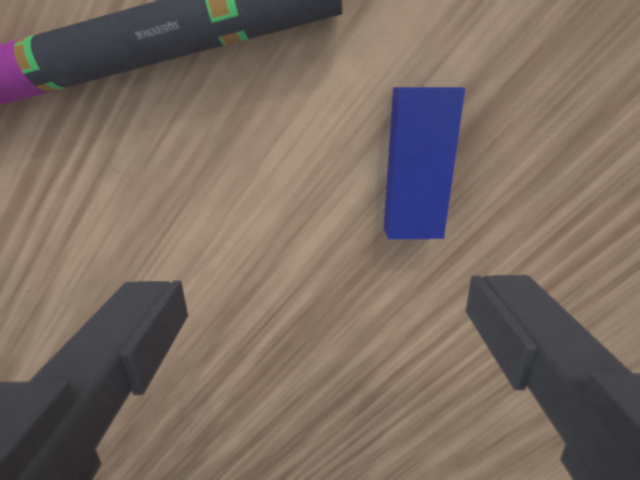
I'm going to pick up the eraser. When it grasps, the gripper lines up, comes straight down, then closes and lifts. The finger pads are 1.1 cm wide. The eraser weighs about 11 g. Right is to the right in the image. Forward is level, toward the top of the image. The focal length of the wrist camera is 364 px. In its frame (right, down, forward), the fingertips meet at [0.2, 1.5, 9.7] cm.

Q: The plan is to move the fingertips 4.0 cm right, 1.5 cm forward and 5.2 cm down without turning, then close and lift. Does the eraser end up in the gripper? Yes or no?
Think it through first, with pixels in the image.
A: Open fingertips: [332, 190] and [531, 186]
Their height above the table: 0.5 cm
Way in: clear.
The fingers overlap it by 0.7 cm from their tips.
Width at the pads: 2.1 cm
Once gripped, the pads press on it head-on.
Weight: about 11 g
Center of mass: [419, 166], 0.9 cm horizontally from the middle of where it's gripped
The pads can hold that.
Answer: Yes

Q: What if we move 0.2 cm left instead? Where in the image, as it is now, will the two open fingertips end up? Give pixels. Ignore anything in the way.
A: [179, 296] and [461, 292]
